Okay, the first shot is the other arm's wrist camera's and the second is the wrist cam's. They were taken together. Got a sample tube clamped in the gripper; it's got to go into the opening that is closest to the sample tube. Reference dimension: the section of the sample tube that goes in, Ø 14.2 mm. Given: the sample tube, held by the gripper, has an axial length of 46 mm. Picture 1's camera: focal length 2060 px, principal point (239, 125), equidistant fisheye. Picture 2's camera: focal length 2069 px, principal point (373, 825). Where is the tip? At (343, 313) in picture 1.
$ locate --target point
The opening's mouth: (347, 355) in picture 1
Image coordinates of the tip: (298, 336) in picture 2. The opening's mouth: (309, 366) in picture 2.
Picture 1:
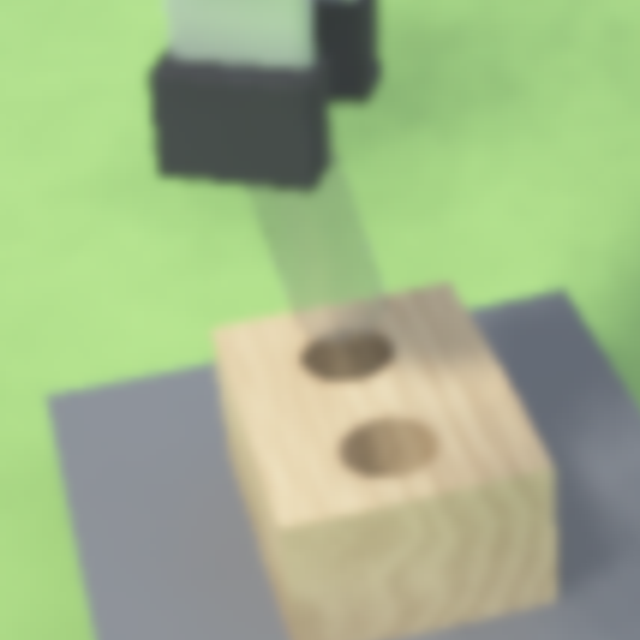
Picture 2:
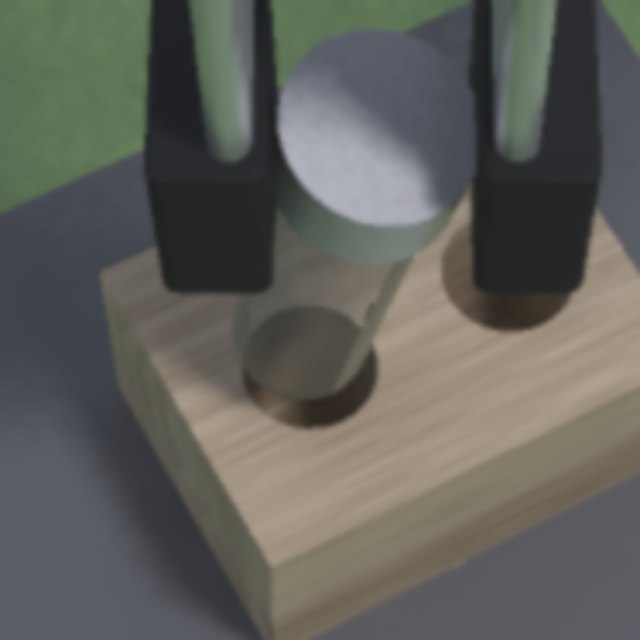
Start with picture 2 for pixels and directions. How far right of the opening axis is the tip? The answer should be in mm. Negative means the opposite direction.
-1.2
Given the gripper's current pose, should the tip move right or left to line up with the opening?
Right
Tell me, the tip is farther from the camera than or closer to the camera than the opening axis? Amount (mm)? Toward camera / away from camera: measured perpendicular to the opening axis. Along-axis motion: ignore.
0.4 mm closer
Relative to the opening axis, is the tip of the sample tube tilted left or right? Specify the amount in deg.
8.4° left
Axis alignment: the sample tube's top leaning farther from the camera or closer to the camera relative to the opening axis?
Closer
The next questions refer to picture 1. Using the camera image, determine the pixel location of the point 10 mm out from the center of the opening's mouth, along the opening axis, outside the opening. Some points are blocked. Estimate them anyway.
(341, 300)
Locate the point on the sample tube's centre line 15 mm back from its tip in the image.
(316, 237)
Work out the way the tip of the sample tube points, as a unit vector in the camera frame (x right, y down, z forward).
[0.30, 0.80, 0.53]
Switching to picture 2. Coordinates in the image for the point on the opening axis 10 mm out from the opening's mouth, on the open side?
(310, 317)
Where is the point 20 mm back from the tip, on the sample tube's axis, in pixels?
(329, 257)
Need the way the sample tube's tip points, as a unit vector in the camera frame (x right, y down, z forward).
[-0.18, 0.14, 0.97]
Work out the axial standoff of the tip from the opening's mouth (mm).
6.8
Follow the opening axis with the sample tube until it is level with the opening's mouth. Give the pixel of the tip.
(298, 369)
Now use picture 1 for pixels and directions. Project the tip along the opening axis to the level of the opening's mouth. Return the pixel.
(347, 350)
